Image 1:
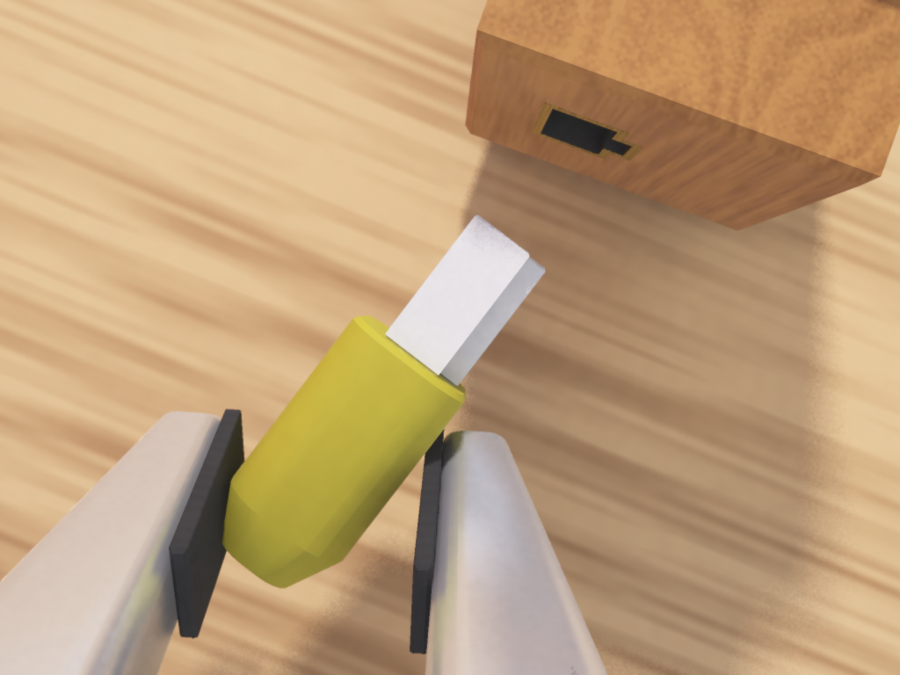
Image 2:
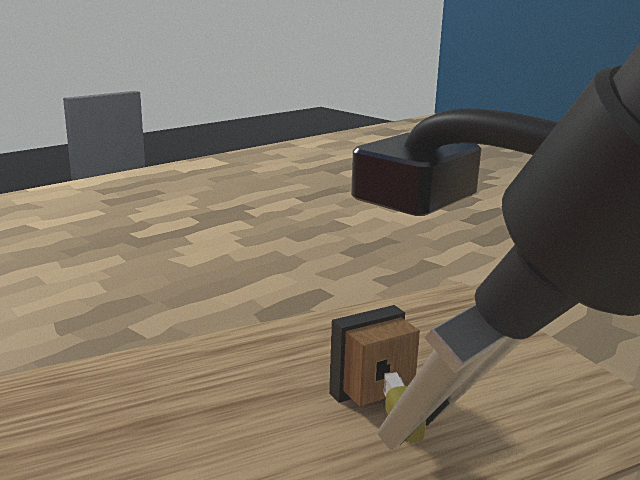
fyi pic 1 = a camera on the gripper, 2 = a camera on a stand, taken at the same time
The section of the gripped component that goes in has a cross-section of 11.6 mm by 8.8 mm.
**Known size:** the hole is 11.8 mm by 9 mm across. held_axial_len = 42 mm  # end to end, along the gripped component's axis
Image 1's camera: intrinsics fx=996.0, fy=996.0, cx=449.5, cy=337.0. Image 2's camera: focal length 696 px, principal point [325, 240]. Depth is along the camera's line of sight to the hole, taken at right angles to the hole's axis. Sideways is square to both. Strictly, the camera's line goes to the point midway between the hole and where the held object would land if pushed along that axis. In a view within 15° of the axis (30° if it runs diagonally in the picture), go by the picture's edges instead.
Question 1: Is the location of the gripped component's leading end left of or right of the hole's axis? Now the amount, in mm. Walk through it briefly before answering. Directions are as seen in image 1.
Tip at [502, 238], hole at [576, 132]
Gap along the axis ≈ 13.1 mm
Pushed straight in, it lands at [546, 118]
Its miss has a component of 33.8 px left
Scale that way ≈ 9.66 px/mm
Offset = 33.8 / 9.66 = 3.5 mm
Final answer: left, 3.5 mm
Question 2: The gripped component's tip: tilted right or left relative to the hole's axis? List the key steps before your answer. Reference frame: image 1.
Tip at [502, 238]
30 mm back along its center line: [327, 467]
If it were straight, that would be at [403, 512]
The difference has a component of 87.6 px left
At about 9.64 px/mm, that's 87.6 / 9.64 = 9.1 mm
Its tail end leans asin(9.1 / 30) = 18° that way, so its tip points right
Final answer: right
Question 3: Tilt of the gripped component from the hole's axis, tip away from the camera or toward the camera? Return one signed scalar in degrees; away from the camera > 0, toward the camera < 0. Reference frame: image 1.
-3
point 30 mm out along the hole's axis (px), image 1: [479, 403]
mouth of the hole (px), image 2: [381, 370]
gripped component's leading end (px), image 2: [390, 382]
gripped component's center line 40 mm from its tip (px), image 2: [414, 431]
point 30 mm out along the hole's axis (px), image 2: [414, 398]
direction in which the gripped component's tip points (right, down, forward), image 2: [-0.21, -0.40, 0.89]
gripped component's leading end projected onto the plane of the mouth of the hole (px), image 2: [376, 370]
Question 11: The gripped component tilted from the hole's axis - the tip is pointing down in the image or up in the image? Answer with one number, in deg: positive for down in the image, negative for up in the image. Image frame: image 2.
-15
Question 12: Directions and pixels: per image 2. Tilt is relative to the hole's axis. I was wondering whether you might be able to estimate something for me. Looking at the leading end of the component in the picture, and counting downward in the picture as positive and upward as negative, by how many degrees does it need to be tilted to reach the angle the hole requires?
+15°
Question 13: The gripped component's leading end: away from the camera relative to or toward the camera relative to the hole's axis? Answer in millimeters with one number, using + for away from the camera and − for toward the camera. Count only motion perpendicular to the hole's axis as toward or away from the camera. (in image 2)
-3.2
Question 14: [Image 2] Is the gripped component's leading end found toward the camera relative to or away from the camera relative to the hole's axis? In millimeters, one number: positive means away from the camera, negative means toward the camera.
-3.2
